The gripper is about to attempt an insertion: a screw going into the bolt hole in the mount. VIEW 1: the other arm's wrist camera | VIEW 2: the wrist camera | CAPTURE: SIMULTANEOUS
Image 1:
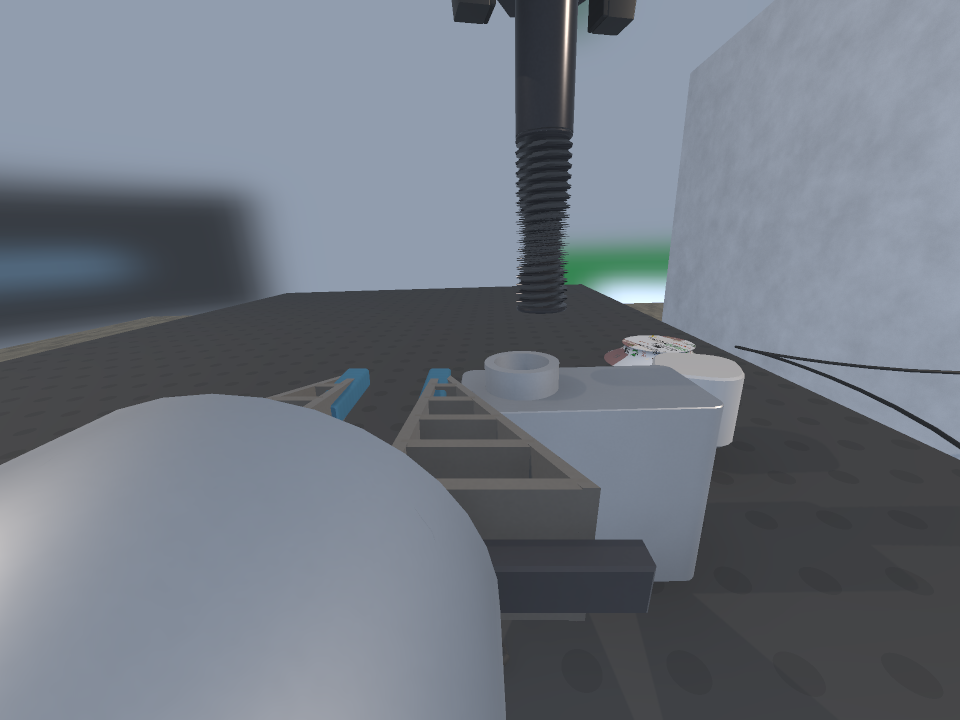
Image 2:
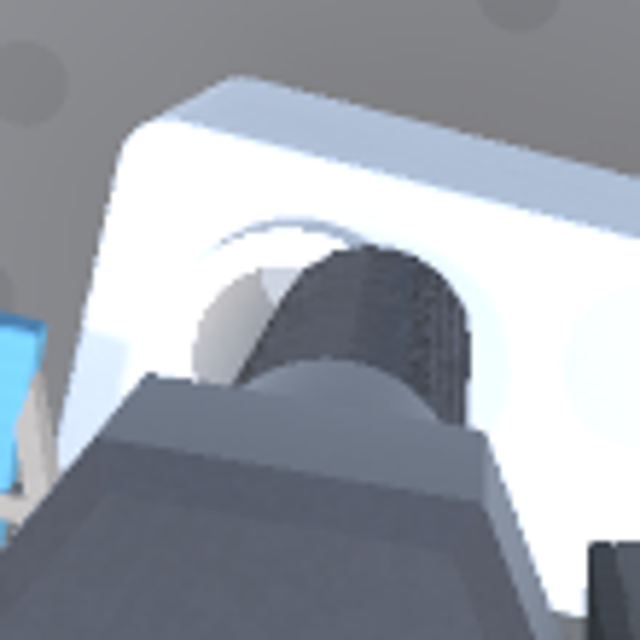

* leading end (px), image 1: (541, 309)
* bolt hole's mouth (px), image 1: (521, 361)
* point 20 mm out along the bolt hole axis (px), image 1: (521, 309)
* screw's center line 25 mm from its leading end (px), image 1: (542, 241)
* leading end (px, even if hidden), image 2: (372, 340)
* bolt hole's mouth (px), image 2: (288, 359)
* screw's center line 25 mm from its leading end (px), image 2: (356, 392)
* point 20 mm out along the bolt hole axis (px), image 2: (269, 398)
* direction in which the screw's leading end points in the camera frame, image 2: [-0.01, -0.19, 0.98]
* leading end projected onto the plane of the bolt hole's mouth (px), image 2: (381, 308)
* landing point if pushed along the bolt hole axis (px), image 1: (540, 354)
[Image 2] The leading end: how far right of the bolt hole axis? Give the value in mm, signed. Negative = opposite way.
10.1
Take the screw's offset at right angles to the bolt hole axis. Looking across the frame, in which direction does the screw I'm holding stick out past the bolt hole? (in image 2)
To the right.
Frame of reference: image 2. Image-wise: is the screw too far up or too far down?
Too far up
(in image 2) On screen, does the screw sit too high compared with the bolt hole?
Yes
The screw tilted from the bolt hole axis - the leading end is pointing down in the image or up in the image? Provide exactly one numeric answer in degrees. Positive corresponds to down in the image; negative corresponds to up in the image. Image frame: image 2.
0.0
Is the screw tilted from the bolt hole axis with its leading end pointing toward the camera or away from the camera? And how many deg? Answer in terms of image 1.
0.0 degrees
